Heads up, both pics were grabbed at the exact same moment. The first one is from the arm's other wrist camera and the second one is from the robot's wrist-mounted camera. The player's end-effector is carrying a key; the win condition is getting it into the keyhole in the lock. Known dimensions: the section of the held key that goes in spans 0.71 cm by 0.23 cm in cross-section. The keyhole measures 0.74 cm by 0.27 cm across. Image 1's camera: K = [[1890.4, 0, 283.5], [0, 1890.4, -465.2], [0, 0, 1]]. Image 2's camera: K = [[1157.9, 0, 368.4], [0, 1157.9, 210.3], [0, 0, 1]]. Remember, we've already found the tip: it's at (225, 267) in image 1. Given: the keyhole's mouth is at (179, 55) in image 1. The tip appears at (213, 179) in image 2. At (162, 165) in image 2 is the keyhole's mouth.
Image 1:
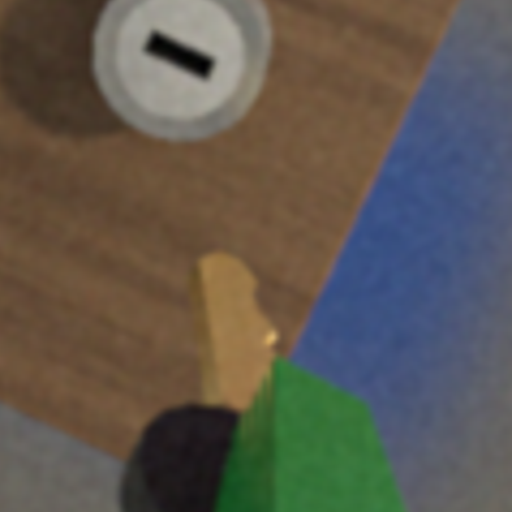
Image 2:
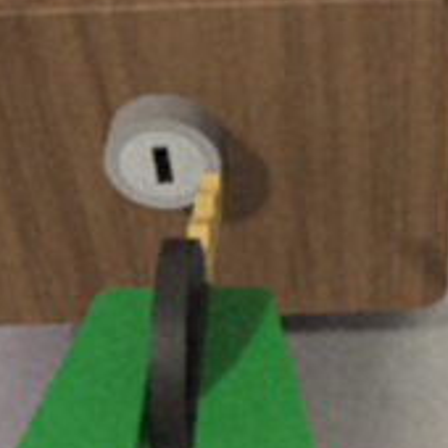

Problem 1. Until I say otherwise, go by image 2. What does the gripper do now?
Tilt the key's tail end 3° right and 11° farther from the camera, pivoting on its tip. Turn it 3° counterclockwise, as seen from its tail end. Move the key 7.3 mm left and 13.4 mm farther from the camera. Then slide it straight in.
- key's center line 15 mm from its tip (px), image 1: (241, 359)
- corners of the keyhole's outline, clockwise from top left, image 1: (152, 27), (218, 59), (207, 82), (141, 51)
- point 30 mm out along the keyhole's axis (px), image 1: (139, 171)
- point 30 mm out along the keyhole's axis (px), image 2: (140, 309)
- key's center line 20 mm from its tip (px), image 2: (198, 259)
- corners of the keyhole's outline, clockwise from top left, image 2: (150, 146), (168, 146), (174, 183), (157, 184)
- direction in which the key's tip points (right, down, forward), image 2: [-0.03, -0.51, 0.86]
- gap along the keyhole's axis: 17.3 mm
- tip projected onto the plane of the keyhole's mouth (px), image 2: (220, 102)
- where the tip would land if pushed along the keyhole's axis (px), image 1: (240, 191)
